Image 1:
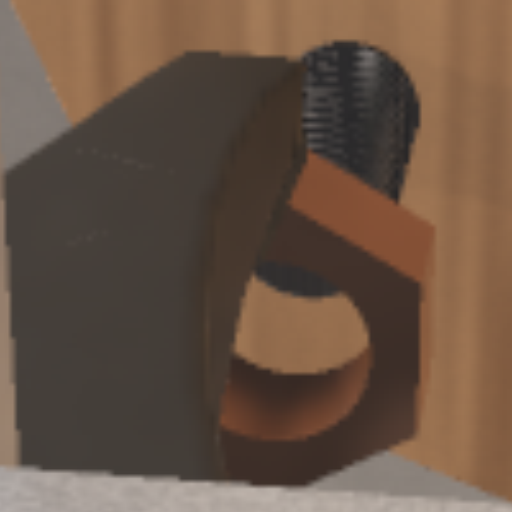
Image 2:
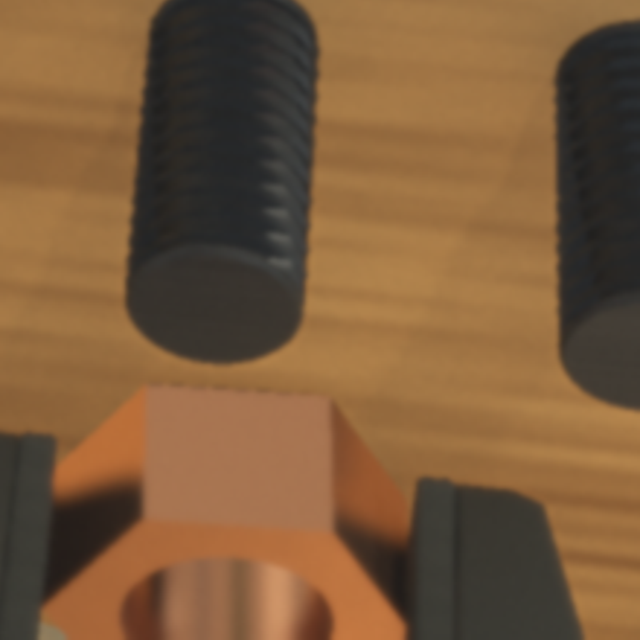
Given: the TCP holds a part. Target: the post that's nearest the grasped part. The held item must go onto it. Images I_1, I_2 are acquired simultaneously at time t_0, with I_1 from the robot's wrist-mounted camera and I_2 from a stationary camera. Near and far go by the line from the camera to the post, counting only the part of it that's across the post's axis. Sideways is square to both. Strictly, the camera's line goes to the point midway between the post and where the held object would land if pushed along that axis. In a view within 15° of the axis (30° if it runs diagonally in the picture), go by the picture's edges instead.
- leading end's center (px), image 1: (294, 289)
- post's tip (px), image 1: (308, 231)
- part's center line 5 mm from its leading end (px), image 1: (281, 325)
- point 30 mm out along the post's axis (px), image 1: (225, 484)
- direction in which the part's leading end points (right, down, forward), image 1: [-0.03, -0.39, 0.92]
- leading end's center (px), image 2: (226, 482)
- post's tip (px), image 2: (213, 311)
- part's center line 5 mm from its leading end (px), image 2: (226, 563)
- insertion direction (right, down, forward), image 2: [0.14, -0.65, 0.75]
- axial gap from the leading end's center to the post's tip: 11 mm
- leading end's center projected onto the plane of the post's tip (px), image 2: (237, 322)
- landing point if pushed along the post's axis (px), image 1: (319, 212)
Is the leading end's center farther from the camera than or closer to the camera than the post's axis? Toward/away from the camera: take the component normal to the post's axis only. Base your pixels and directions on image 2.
farther
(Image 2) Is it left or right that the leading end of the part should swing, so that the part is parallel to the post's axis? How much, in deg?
right, 3°
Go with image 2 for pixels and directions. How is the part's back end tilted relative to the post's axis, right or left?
right
